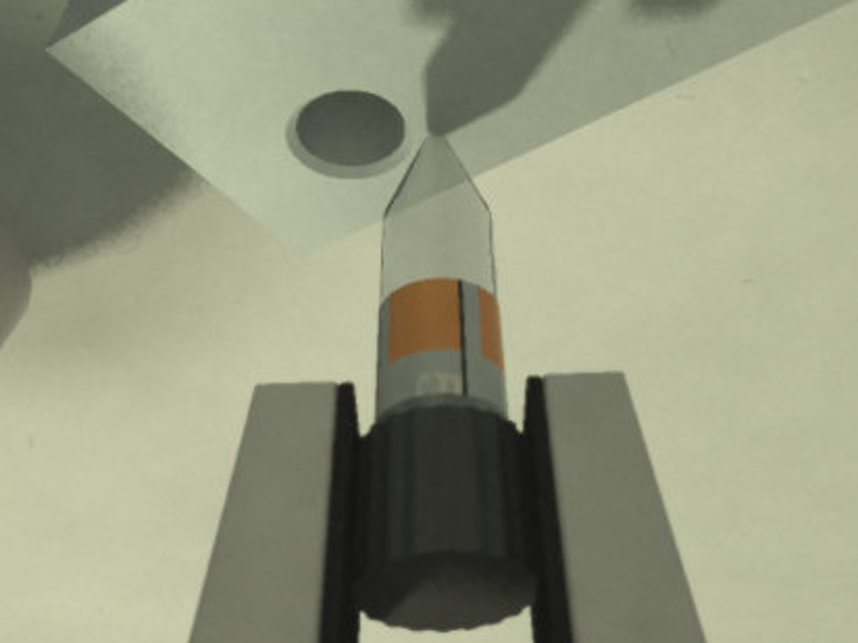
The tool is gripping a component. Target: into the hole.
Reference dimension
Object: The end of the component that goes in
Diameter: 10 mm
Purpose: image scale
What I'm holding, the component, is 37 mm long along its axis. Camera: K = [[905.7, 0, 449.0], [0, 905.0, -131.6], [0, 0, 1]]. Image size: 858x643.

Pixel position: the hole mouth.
(350, 136)
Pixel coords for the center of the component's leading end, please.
(435, 143)
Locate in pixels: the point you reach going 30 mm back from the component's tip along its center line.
(442, 473)
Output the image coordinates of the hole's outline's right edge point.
(405, 137)
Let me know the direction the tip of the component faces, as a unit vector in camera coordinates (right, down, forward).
[-0.03, -0.53, 0.85]
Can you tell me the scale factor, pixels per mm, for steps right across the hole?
10.0
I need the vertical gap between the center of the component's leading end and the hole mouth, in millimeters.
1.2 mm
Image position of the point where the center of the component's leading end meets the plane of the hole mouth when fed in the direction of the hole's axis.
(435, 134)
